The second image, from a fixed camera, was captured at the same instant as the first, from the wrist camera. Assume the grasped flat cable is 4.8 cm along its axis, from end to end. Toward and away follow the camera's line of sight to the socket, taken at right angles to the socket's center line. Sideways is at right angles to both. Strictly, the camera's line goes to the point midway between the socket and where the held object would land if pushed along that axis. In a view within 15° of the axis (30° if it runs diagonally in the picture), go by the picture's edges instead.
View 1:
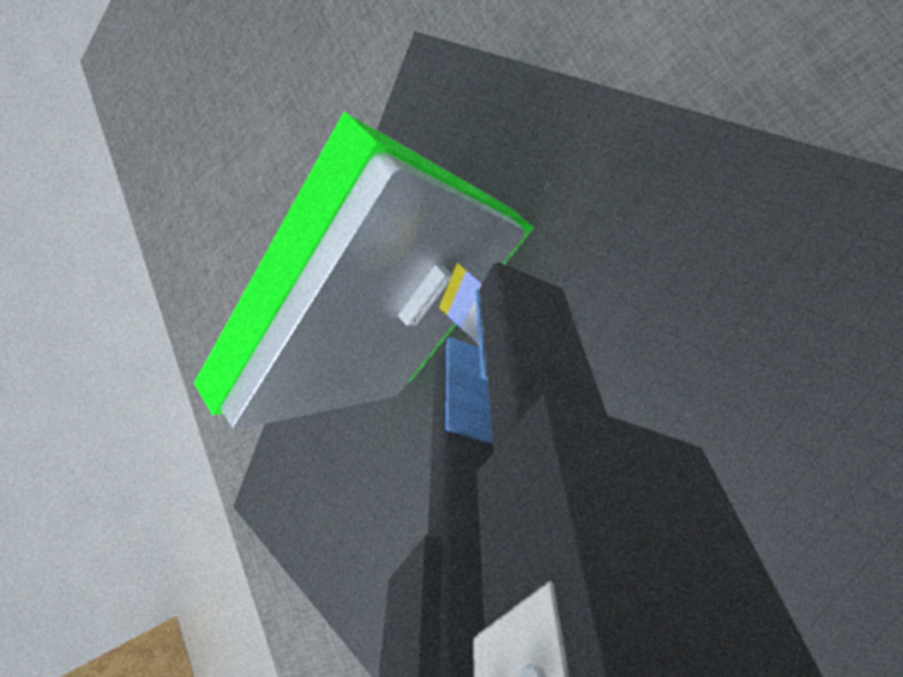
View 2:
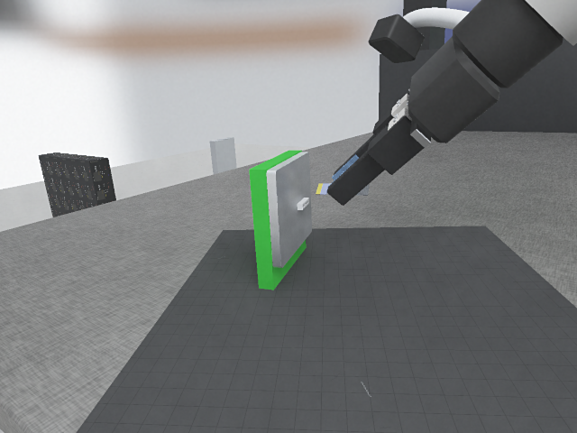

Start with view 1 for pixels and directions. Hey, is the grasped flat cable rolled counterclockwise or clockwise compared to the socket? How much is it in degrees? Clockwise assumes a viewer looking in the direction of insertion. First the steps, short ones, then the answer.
Across its tip, its midline runs from [440, 306] to [457, 263]
Matched to the socket, that would run from [433, 307] to [463, 263]
So it's rolled about 22° counterclockwise
Answer: counterclockwise, 22 degrees
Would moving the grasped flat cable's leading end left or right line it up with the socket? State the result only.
left
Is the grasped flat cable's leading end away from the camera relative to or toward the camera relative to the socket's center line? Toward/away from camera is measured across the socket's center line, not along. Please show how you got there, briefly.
View 1: tip at [448, 285], socket at [430, 301]
View 2: tip at [317, 188], socket at [306, 203]
Let g be the gap along the axis, d the offset away from view 1's camera, and s the offset to the right in view 1
s ≈ 7.5 mm
In view 1 it looks 0.4 mm out along the axis: 0.9 g + 0.44 d - 0.01 s = 0.4
In view 2 it looks -14.7 mm across the axis (down is positive): 1.0 d + 0.06 s = -14.7
Solving: g = 7.9 mm, d = -15.2 mm
Answer: toward
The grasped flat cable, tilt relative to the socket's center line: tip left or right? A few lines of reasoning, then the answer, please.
Tip at [448, 285]
10 mm back along its center line: [471, 306]
If it were straight, that would be at [470, 308]
The difference has a component of 1.9 px right
At about 3.47 px/mm, that's 1.9 / 3.47 = 0.5 mm
Its tail end leans asin(0.5 / 10) = 3° that way, so its tip points left
Answer: left
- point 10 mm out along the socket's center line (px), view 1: [448, 321]
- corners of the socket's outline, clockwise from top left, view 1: [444, 280], [446, 281], [416, 320], [414, 320]
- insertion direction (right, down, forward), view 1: [-0.63, -0.69, 0.36]
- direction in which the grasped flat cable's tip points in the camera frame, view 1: [-0.66, -0.65, 0.38]
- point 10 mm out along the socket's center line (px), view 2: [316, 204]
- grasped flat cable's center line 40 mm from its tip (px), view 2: [360, 189]
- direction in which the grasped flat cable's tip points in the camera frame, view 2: [-0.96, -0.04, 0.27]
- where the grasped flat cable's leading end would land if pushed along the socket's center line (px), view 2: [309, 188]
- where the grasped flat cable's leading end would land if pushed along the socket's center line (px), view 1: [431, 268]
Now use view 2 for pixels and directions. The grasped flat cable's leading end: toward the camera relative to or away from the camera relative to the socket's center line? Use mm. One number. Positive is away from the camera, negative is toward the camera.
8.7
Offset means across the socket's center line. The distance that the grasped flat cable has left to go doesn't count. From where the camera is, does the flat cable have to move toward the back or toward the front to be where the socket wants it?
front
